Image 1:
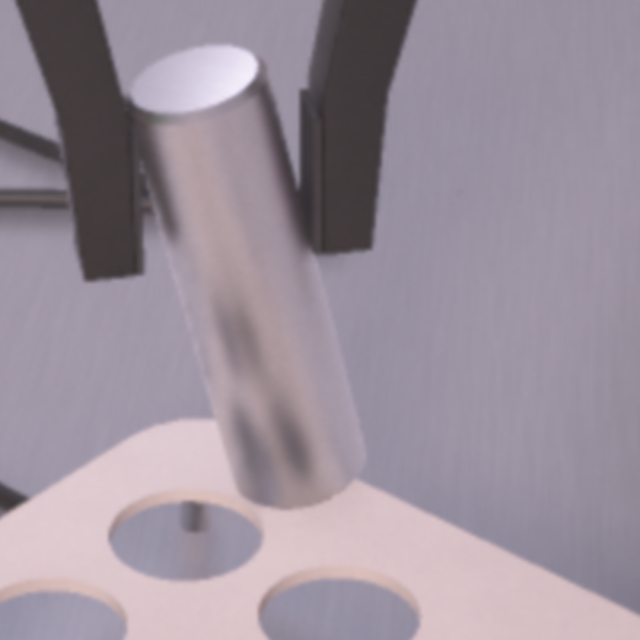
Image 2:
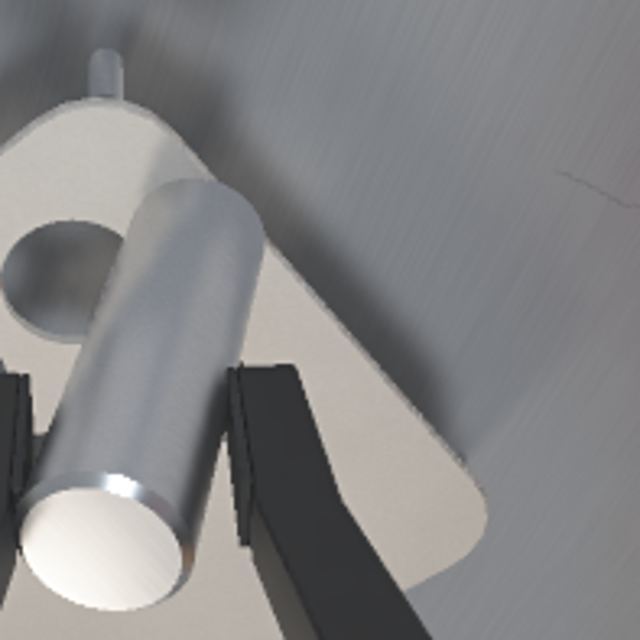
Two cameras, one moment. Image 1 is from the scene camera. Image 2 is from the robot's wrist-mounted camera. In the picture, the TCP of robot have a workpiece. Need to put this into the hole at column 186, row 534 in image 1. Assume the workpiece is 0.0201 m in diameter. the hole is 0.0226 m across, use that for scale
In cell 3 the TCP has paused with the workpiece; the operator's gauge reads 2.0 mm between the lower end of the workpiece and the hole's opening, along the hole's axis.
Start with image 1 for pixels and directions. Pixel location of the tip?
(301, 471)
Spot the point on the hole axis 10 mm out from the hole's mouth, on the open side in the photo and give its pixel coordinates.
(184, 477)
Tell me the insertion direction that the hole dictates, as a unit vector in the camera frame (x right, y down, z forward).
[0.04, 0.86, 0.50]
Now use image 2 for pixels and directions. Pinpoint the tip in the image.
(198, 235)
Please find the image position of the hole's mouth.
(73, 284)
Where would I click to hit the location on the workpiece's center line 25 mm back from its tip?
(169, 328)
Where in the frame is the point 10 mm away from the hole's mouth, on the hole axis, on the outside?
(72, 320)
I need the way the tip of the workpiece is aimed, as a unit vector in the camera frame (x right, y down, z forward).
[0.22, -0.58, 0.78]
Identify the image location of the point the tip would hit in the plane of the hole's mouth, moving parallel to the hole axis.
(197, 228)
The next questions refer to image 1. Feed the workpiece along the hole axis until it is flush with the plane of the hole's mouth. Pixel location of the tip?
(301, 482)
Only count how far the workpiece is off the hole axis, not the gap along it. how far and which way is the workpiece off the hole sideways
17.0 mm right
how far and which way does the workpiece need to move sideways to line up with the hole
17.0 mm left
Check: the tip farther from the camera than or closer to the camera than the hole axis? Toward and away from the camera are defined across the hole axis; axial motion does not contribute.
Farther
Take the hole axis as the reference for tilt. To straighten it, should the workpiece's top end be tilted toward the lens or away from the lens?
Away from the lens, 2 degrees.
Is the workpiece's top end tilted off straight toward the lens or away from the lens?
Toward the lens, 2 degrees.
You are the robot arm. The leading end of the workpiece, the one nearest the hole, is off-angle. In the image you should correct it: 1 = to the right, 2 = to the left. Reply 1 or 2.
2
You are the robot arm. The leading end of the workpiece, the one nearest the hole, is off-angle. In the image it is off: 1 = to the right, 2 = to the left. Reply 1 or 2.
1
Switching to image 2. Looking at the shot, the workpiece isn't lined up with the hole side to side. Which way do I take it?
Left
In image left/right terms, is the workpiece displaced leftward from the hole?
No
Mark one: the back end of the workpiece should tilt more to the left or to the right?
right
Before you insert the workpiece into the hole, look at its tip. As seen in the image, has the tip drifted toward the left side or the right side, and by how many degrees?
The right side, 12 degrees
